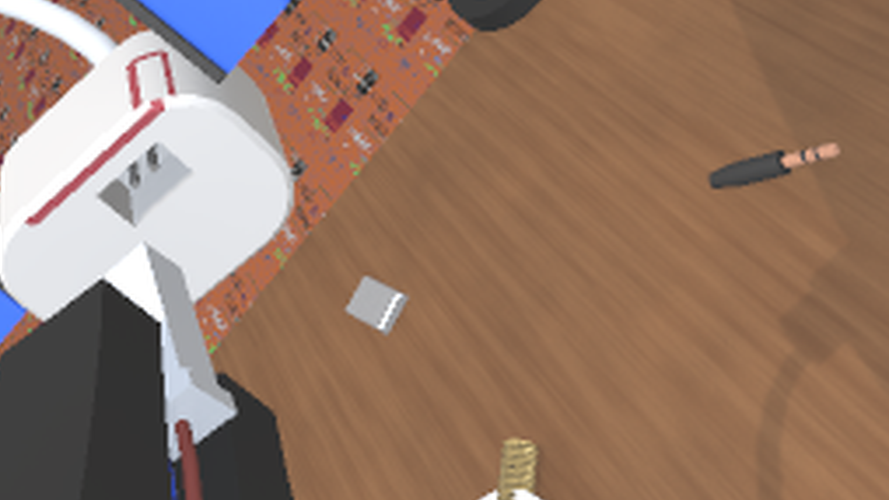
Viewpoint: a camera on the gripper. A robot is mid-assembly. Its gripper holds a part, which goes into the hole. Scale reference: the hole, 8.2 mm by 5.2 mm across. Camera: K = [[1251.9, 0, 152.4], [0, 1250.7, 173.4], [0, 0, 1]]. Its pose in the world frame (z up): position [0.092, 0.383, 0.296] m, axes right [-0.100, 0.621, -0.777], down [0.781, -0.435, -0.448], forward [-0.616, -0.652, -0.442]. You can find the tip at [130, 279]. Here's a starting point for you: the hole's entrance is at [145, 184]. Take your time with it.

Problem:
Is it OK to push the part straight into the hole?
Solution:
Not yet. Swing the part's rear end 6° to the left and 8° nearer to the camera, pivoting on its tip. Move the part 3 mm to the right and 4 mm nearer to the camera. Then guide it straight in.
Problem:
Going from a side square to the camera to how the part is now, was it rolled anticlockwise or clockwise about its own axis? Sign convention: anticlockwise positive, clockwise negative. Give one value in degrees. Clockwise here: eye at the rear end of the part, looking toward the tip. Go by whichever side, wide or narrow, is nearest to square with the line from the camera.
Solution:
33
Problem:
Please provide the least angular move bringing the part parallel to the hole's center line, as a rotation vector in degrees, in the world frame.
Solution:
[4, -9, 2]
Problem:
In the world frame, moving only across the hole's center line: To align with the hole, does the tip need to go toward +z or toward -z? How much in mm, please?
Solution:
+z, 1 mm
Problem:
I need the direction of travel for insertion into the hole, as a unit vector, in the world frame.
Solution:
[-0.91, -0.40, -0.10]
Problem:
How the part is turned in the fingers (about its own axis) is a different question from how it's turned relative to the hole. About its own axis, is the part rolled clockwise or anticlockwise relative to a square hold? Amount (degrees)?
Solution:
0°
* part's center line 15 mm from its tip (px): [162, 402]
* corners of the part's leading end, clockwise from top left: [79, 293], [143, 239], [180, 265], [117, 318]
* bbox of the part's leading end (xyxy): [79, 239, 180, 318]
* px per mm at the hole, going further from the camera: 9.0
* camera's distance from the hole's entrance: 11.9 cm
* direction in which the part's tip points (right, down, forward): [-0.19, -0.60, 0.78]
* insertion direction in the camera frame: [-0.08, -0.50, 0.86]
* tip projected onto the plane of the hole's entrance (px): [123, 224]
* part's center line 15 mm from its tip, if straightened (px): [142, 387]
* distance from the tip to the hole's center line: 5 mm
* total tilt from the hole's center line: 10°
